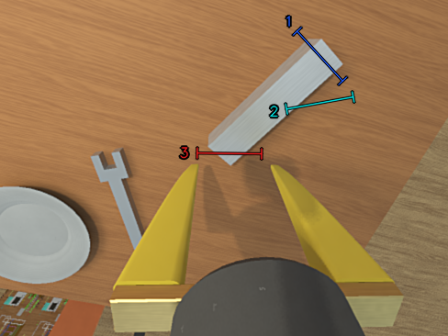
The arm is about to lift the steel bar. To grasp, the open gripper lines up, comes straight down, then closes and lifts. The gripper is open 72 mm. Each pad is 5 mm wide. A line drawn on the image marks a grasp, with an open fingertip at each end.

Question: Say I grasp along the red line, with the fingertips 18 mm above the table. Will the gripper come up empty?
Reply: Yes
